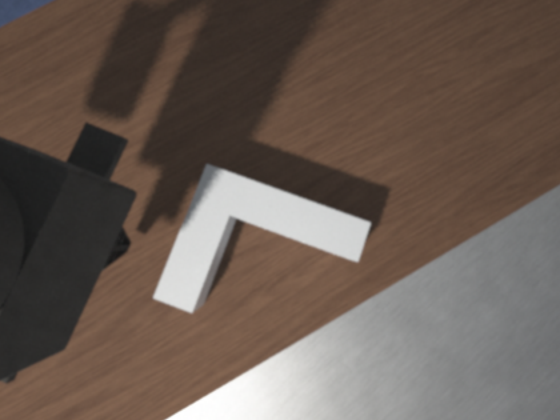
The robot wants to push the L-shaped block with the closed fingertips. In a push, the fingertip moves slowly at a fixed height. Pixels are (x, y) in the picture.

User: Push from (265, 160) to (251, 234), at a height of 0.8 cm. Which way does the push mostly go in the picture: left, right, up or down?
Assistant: down

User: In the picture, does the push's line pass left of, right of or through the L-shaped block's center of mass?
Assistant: Through it

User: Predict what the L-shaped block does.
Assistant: It slides along with almost no turn.
